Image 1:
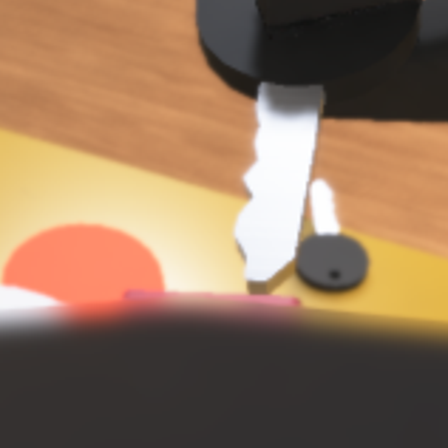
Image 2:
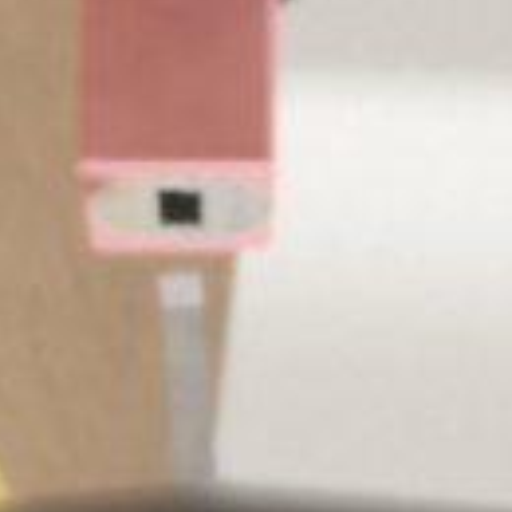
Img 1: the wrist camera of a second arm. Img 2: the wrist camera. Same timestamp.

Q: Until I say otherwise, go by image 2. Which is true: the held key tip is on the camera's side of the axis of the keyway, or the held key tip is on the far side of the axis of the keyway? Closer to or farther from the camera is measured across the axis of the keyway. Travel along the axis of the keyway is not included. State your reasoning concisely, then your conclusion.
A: Image 2: tip at (180, 279), keyway at (180, 208)
Image 1: tip at (256, 287), keyway at (216, 335)
Let g be the gap along the axis, d the offset away from image 2's camera, and s the offset to the right in image 2
s ≈ 0.0 mm
In image 2 it looks 4.4 mm out along the axis: 0.94 g + 0.34 d = 4.4
In image 1 it looks 3.1 mm across the axis (right is positive): -0.98 d - 0.21 s = 3.1
Solving: g = 5.8 mm, d = -3.2 mm
Answer: camera's side
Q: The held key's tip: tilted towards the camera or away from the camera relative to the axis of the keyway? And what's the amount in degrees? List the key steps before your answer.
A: Tip at (180, 279)
10 mm back along its center line: (192, 427)
If it were straight, that would be at (179, 429)
The difference has a component of 1.6 px towards the camera
At about 3.76 px/mm, that's 1.6 / 3.76 = 0.4 mm
Its rear end leans asin(0.4 / 10) = 2° that way, so its tip points away from the camera
Answer: away, 2°
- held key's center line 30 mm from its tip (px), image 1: (300, 53)
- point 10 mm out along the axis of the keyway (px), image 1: (230, 254)
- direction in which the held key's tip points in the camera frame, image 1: [-0.18, 0.89, -0.41]
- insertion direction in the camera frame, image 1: [-0.15, 0.86, -0.49]
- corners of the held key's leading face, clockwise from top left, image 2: (159, 275), (199, 272), (200, 283), (160, 286)
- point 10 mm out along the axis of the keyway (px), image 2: (179, 354)
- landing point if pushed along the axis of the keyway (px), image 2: (180, 191)
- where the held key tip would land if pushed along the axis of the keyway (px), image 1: (249, 336)
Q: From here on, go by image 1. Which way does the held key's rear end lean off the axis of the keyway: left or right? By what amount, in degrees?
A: right, 1°
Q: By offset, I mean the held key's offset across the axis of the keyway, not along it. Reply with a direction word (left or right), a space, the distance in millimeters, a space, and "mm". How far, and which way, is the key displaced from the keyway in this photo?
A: right 3.1 mm
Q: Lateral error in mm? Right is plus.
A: 3.1 mm
